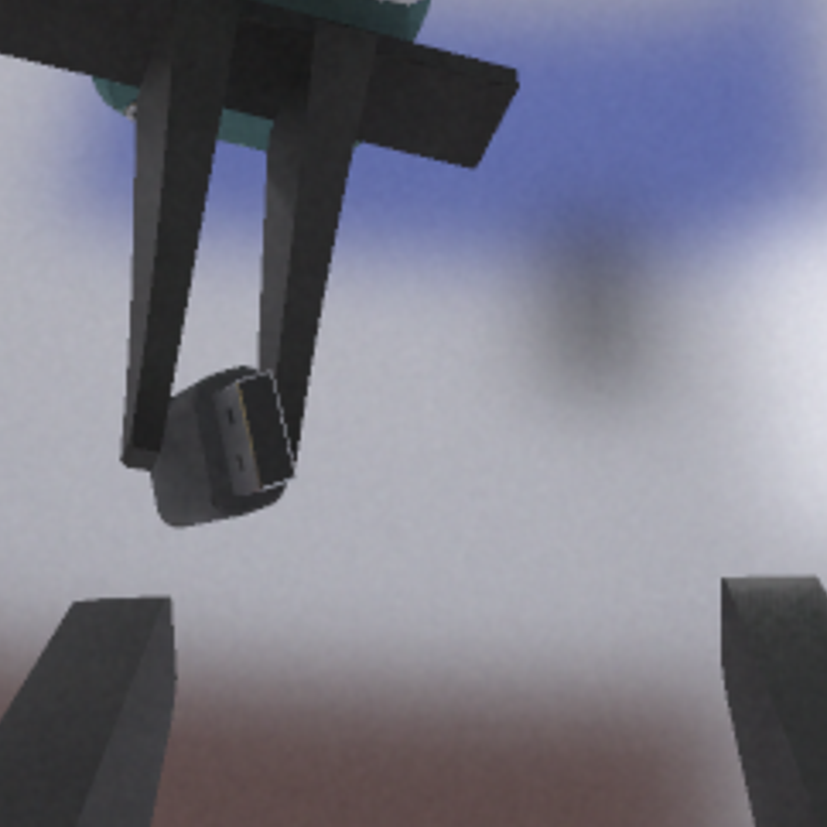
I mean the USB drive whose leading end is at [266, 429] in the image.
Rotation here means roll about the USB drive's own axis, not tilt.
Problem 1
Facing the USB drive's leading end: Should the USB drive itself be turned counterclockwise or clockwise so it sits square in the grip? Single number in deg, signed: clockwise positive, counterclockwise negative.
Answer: +26

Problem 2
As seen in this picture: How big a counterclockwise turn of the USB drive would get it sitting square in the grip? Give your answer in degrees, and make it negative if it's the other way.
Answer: -26

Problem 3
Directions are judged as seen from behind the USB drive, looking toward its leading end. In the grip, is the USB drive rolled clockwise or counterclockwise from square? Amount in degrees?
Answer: Clockwise, 26°
